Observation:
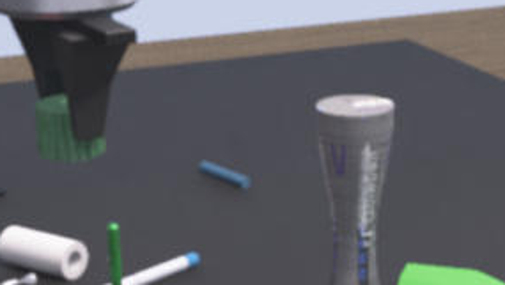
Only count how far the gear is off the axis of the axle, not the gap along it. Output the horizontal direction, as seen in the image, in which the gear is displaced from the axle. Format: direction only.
left

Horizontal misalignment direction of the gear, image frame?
left

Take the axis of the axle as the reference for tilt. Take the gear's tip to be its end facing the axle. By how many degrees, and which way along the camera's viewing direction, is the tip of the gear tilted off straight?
3° away from the camera

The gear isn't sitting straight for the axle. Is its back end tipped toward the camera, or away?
Toward

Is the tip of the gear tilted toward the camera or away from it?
away

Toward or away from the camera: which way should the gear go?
Toward the camera
